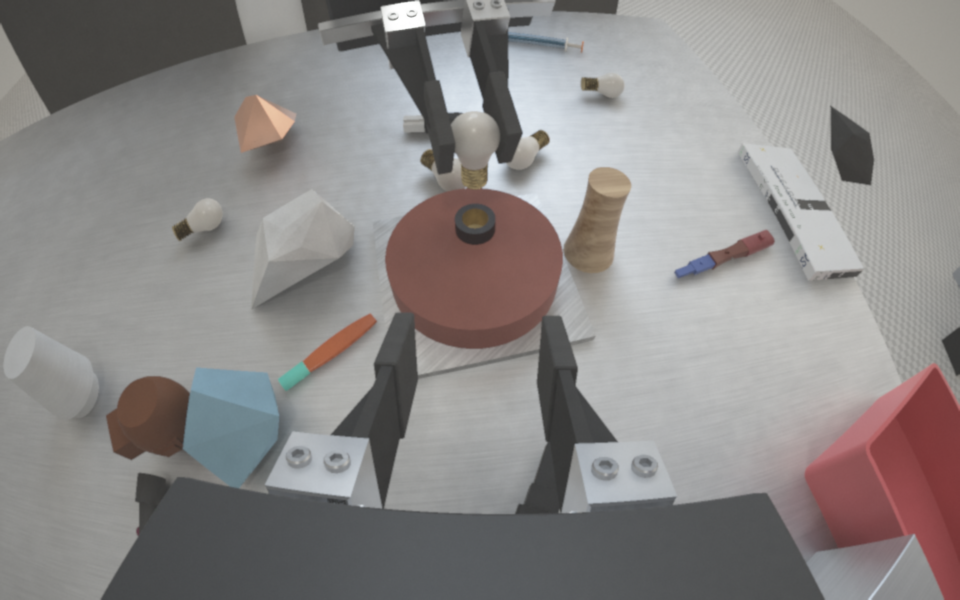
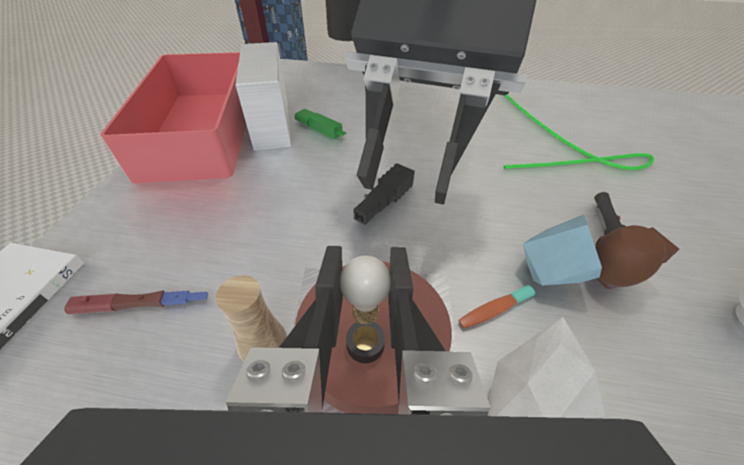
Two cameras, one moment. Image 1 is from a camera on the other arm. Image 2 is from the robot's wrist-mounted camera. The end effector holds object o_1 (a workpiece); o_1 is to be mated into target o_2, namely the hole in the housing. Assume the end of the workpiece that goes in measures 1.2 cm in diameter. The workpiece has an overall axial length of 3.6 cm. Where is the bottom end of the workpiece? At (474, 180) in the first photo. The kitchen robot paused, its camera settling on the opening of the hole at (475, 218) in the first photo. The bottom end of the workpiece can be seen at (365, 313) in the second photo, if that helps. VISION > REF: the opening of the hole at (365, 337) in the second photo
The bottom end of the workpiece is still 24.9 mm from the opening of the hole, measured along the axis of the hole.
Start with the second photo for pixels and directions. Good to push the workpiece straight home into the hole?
Yes. It's lined up and straight, so push it straight in.
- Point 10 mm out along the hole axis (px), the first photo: (474, 203)
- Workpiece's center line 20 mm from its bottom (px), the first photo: (474, 146)
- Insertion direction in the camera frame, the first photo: [-0.01, 0.54, 0.84]
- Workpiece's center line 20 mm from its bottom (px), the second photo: (365, 288)
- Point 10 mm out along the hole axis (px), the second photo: (365, 328)
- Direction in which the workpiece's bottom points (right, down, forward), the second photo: [-0.01, 0.68, 0.73]
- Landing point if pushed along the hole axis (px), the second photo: (365, 337)
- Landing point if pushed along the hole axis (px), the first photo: (475, 218)
